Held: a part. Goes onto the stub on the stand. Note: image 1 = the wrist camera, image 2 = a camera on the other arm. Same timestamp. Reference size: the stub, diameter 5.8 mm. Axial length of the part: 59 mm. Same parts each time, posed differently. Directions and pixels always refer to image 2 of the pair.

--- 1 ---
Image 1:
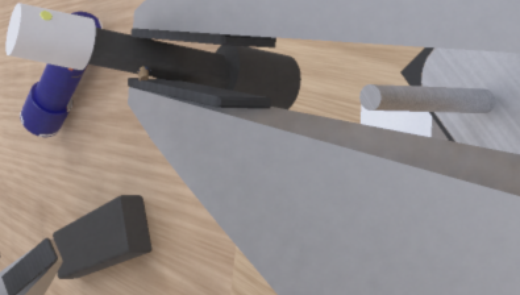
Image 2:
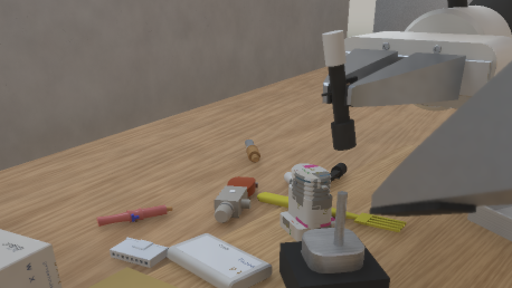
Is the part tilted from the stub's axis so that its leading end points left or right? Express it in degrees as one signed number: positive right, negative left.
10
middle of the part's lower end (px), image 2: [344, 146]
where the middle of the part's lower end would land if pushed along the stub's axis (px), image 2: [341, 190]

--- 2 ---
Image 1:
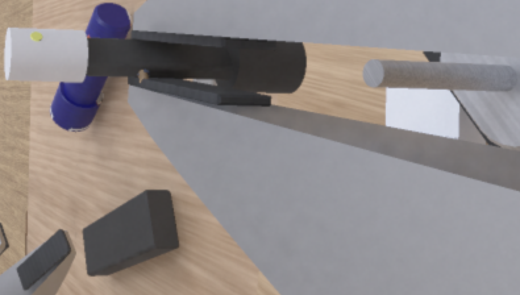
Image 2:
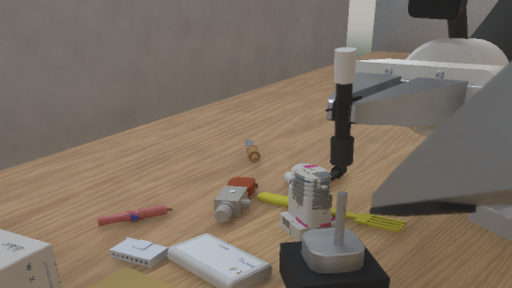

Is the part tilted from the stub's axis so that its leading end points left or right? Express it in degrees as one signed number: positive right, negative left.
2
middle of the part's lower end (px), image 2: [341, 162]
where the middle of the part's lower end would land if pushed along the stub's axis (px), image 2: [339, 193]

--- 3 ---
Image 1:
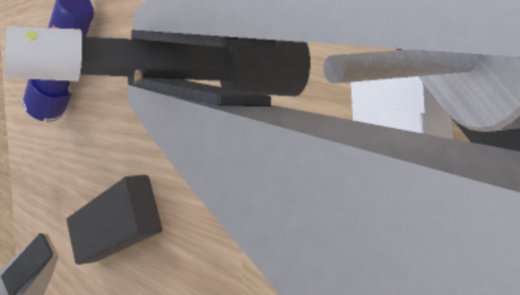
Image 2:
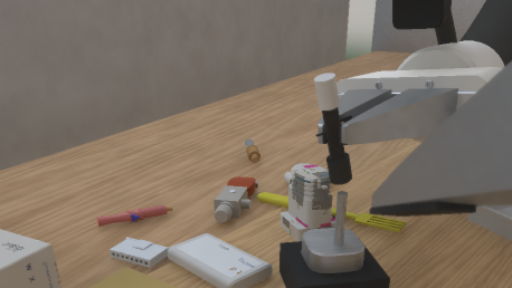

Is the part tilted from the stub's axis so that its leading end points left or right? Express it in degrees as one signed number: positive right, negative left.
12
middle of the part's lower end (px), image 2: [341, 179]
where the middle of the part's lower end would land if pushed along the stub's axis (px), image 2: [340, 192]

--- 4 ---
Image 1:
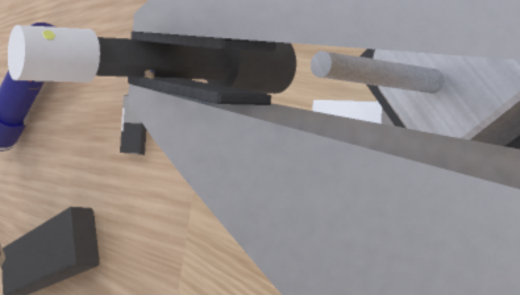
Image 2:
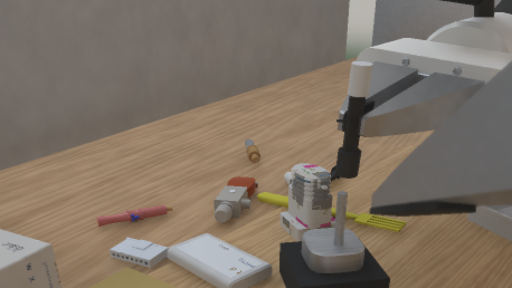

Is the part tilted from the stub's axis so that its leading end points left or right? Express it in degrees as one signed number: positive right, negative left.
-3
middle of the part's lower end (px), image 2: [346, 174]
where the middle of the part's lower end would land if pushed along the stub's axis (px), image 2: [344, 193]

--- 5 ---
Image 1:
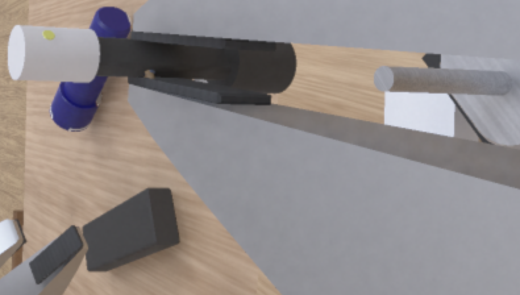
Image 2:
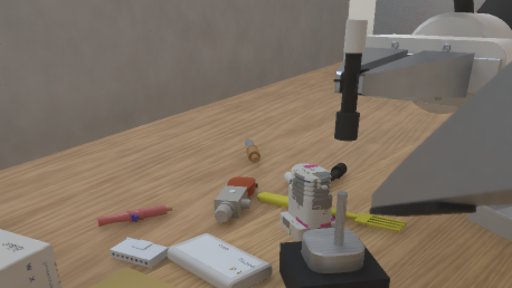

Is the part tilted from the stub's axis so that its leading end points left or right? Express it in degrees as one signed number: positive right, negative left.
-1
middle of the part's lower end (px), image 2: [345, 138]
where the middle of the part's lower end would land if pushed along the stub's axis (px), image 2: [341, 190]
